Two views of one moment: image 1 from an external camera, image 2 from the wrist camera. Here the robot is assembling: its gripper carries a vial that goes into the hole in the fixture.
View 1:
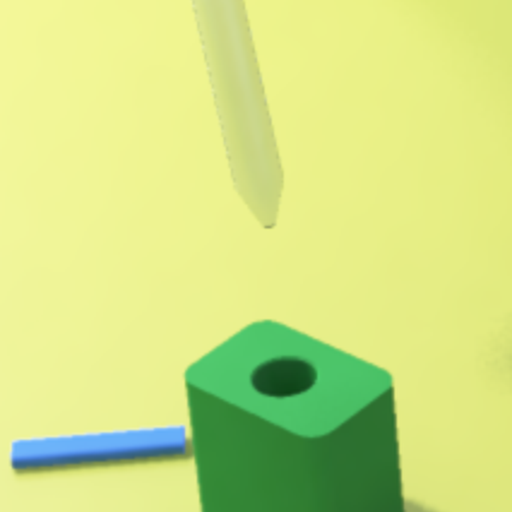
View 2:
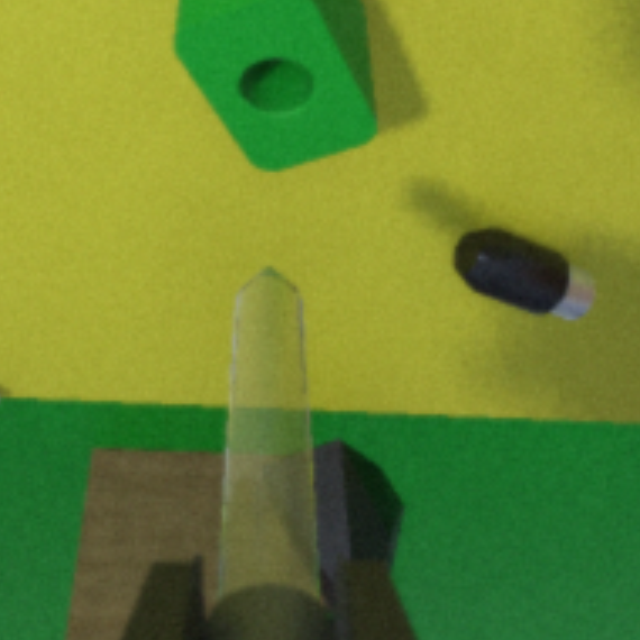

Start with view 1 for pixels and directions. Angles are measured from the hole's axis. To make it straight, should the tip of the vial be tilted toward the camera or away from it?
The tip should be tilted 21° away from the camera.
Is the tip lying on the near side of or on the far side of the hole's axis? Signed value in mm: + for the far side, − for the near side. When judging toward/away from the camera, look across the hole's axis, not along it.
-4.1
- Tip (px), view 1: (269, 226)
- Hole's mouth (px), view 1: (284, 376)
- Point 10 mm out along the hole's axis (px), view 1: (280, 338)
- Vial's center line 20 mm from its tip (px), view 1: (248, 135)
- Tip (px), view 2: (269, 273)
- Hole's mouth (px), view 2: (276, 88)
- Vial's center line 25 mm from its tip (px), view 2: (269, 365)
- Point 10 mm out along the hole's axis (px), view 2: (276, 124)
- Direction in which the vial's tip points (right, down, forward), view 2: [0.00, -0.42, 0.91]
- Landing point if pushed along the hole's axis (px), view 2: (270, 103)
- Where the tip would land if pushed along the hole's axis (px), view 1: (286, 387)
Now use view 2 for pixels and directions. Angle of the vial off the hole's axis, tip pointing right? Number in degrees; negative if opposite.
0
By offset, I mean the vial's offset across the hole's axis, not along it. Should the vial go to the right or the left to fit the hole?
It should go to the right.
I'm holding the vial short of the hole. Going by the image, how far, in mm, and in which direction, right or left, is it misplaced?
1.2 mm, left
